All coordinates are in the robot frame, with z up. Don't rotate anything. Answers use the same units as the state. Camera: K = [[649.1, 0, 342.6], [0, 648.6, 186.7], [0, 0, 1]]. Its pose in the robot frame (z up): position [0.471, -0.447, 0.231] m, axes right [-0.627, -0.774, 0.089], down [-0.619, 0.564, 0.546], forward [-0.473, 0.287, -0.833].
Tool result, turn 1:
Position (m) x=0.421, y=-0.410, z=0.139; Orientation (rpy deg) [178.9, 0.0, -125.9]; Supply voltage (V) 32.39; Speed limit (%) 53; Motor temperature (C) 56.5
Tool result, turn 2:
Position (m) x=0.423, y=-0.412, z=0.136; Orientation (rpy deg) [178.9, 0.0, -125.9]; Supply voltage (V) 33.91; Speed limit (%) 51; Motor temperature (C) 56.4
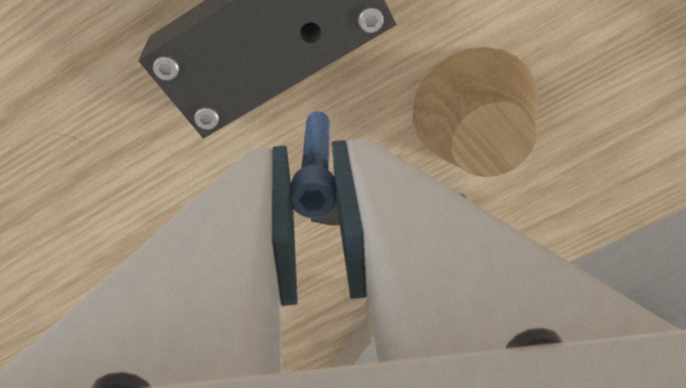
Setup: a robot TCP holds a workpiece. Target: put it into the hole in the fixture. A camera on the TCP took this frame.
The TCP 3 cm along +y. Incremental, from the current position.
x=0.000, y=0.030, z=0.000
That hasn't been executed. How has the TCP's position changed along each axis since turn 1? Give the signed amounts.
x=0.002, y=-0.002, z=-0.003
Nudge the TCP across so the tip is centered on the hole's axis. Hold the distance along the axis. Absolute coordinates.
x=0.421, y=-0.412, z=0.136
